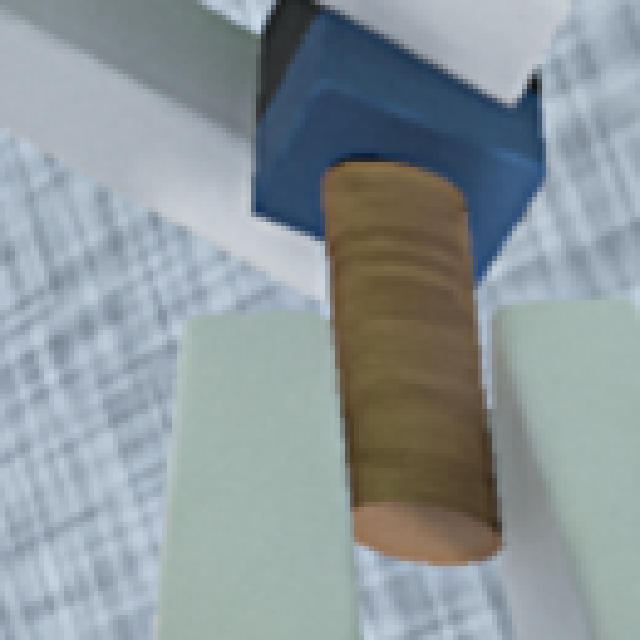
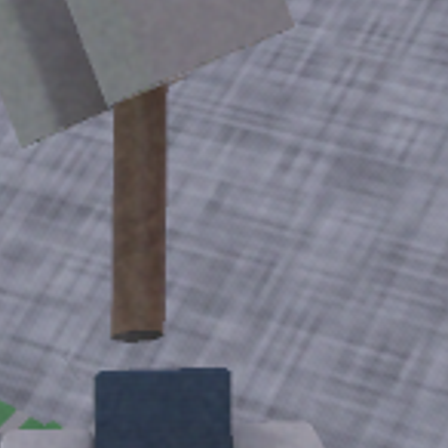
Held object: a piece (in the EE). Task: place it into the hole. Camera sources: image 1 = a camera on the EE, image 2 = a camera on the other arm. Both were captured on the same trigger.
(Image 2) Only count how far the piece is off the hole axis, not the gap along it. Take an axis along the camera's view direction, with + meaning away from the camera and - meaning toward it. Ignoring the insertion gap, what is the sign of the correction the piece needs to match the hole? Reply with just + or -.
+
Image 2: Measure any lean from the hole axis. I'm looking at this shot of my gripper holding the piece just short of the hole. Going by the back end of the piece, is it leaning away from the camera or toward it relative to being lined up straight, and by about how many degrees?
Away from the camera, 4°
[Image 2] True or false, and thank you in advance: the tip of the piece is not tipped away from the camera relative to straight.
True
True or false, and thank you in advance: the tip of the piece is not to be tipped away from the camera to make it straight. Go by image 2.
False
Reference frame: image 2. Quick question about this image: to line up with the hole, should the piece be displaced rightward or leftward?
It should be displaced rightward.
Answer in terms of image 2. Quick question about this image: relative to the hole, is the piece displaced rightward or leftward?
It's displaced leftward.
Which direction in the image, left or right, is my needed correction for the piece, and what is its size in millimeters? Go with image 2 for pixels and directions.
Right, 1.8 mm
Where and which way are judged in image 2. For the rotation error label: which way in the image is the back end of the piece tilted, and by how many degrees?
Right, 2°
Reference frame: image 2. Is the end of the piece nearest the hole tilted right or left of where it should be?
left
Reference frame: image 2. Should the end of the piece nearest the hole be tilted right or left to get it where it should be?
right
